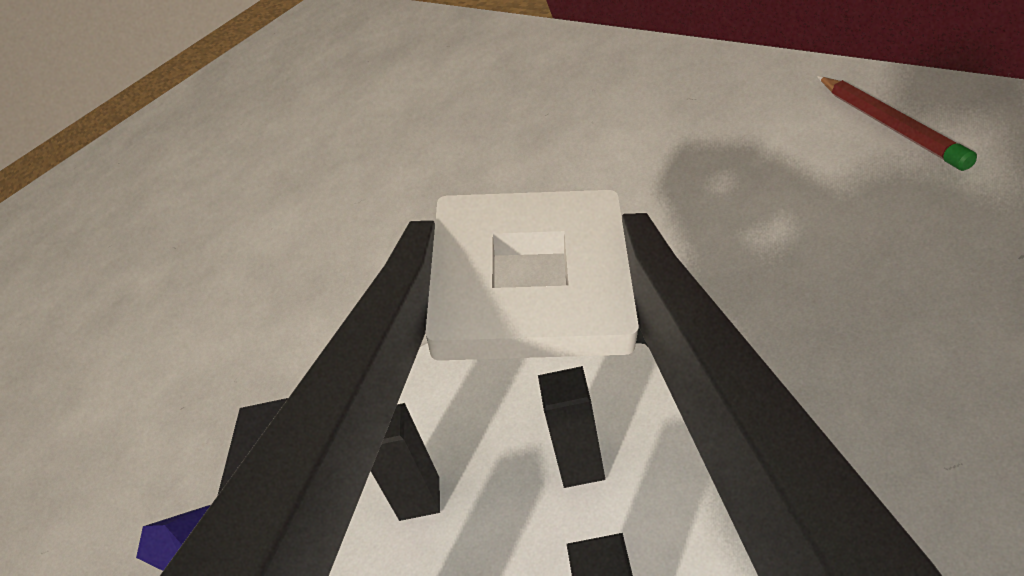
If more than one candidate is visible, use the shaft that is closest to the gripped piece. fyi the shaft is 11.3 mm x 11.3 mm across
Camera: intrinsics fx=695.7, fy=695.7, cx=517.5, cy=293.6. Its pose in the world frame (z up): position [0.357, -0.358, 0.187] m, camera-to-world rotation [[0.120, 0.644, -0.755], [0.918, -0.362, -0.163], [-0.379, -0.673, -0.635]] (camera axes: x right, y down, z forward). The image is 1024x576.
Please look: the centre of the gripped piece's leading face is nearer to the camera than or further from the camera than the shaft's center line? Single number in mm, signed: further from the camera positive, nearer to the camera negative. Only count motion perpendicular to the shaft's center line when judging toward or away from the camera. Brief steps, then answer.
Leading end at [530, 280], shaft at [563, 385]
Gap along the axis ≈ 36.8 mm
Pushed straight on, it lands at [557, 396]
Its miss has a component of 9.0 px nearer to the camera
Scale that way ≈ 3.24 px/mm
Offset = 9.0 / 3.24 = 2.8 mm
So: -2.8
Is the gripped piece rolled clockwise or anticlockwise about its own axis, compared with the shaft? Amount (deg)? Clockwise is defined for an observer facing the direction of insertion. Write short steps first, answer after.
Across its leading end, its midline runs from [436, 283] to [624, 277]
Matched to the shaft, that would run from [435, 291] to [622, 269]
So it's rolled about 6° clockwise
So: clockwise, 6°
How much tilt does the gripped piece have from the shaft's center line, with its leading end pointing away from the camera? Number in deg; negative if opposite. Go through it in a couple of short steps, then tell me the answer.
If it were straight, the gripped piece would be seen about 50° from end-on
It's seen about 41° from end-on
Its tail end leans 50 - 41 = 9° nearer to the camera, so its leading end points further from the camera
So: 9
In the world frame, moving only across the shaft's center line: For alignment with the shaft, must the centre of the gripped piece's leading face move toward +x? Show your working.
Move to the right ≈ 2.0 mm, along [0.00, 0.98, -0.20]
Move further from the camera ≈ 2.8 mm, along [-1.00, 0.00, 0.00]
x: 2.0 × 0.0 + 2.8 × -1.0 = -2.8 mm
So: no
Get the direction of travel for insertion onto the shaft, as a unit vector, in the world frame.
[0.00, -0.20, -0.98]
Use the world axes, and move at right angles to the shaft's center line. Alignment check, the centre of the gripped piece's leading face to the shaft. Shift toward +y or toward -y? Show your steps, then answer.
Move to the right ≈ 2.0 mm, along [0.00, 0.98, -0.20]
Move further from the camera ≈ 2.8 mm, along [-1.00, 0.00, 0.00]
y: 2.0 × 0.98 + 2.8 × 0.0 = 2.0 mm
So: +y
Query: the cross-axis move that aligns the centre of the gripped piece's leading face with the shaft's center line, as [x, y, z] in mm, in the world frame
[-2.8, 1.9, -0.4]
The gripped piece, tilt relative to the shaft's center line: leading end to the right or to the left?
left
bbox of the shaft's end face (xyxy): [540, 366, 586, 405]
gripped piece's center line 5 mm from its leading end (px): [529, 263]
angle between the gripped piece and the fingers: 70°
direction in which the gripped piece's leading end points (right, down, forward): [0.03, 0.64, 0.77]
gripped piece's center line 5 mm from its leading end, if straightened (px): [525, 261]
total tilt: 12°
